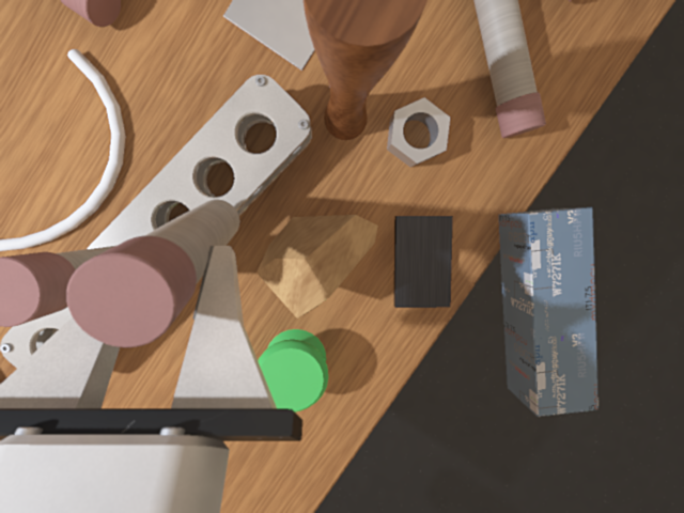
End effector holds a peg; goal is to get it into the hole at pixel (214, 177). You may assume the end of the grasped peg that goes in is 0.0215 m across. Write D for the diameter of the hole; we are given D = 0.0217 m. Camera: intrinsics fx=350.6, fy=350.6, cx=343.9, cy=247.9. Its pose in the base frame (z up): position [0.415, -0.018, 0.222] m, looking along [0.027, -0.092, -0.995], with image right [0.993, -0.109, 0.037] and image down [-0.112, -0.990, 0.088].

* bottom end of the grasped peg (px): (218, 220)
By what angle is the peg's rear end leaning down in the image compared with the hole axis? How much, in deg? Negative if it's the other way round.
+9
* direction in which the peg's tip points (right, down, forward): [-0.13, -0.26, 0.96]
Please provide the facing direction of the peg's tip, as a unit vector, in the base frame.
[-0.07, 0.19, -0.98]
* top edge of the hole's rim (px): (216, 156)
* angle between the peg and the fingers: 43°
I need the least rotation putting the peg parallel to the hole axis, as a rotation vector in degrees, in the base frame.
[-11, -4, 0]
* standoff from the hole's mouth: 11 mm
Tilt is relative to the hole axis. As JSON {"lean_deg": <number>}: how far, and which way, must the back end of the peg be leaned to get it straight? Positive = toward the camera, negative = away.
{"lean_deg": -7}
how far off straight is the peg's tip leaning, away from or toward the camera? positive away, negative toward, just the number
+7°
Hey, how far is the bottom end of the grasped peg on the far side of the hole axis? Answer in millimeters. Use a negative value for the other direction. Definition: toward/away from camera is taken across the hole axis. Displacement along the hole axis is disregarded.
-9
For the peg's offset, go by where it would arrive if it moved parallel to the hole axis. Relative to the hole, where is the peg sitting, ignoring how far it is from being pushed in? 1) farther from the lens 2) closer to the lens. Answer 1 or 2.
2
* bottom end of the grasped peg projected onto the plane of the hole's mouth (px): (224, 220)
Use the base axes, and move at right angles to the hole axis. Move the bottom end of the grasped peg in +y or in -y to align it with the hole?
+y
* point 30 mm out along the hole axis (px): (192, 169)
